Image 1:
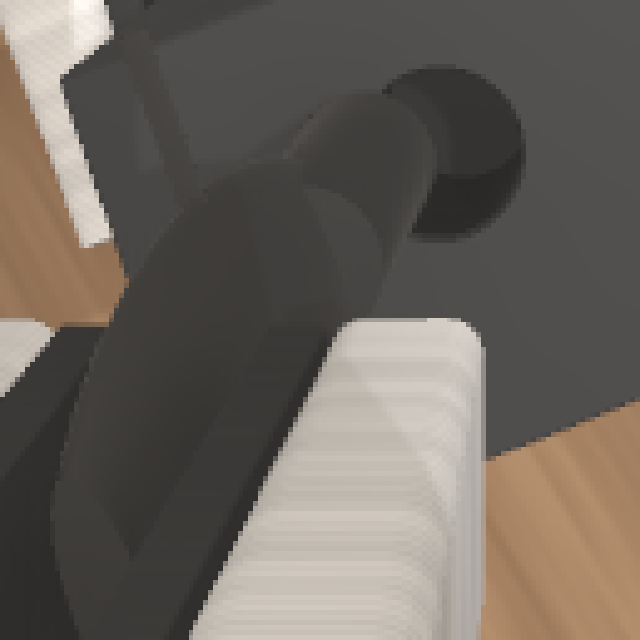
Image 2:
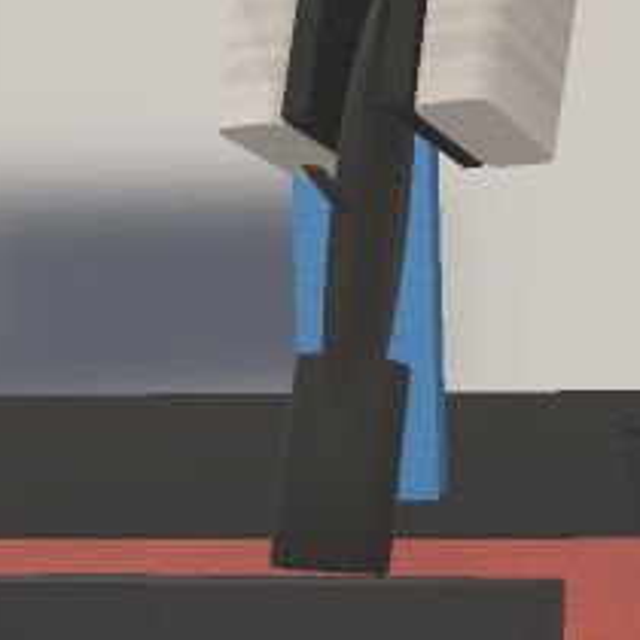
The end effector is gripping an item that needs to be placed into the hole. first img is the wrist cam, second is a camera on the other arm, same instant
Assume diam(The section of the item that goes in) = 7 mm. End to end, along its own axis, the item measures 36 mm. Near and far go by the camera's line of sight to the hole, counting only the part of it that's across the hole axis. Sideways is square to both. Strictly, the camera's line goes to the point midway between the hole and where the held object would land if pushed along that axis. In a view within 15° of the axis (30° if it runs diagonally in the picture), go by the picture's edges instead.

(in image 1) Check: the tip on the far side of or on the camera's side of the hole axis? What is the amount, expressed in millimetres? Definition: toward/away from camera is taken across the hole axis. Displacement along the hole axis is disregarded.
1.8 mm to the far side
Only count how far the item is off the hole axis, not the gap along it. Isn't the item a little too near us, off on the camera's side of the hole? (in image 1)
No
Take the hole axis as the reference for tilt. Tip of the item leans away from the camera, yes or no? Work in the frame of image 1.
No
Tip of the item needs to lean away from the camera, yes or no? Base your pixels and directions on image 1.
Yes
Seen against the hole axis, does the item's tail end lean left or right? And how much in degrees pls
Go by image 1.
0 degrees
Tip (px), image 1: [364, 161]
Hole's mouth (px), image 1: [439, 154]
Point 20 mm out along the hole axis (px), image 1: [365, 314]
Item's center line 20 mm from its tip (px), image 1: [252, 351]
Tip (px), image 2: [329, 571]
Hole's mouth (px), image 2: [277, 577]
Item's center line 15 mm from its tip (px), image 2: [358, 324]
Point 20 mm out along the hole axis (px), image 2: [300, 253]
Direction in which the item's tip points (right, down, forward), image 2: [-0.06, 0.96, -0.26]
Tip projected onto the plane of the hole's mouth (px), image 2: [329, 577]
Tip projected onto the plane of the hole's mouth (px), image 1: [366, 159]
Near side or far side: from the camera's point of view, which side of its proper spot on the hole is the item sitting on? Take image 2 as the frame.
Near side
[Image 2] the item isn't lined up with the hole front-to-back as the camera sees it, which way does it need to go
back, away from the camera
